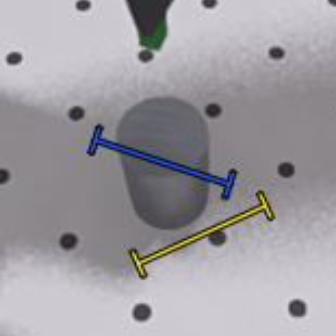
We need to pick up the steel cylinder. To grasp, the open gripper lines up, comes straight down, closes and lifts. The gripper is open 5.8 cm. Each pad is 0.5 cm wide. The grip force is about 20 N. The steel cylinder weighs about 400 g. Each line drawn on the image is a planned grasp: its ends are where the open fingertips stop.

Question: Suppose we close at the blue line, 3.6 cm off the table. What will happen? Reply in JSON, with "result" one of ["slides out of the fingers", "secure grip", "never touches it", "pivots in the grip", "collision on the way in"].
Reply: {"result": "secure grip"}
